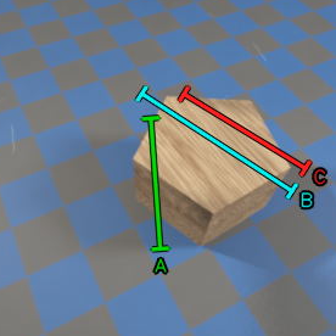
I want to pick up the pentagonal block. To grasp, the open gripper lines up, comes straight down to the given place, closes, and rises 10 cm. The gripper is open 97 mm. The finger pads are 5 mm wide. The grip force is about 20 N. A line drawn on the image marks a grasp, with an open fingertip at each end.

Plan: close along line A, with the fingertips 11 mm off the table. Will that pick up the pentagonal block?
No.
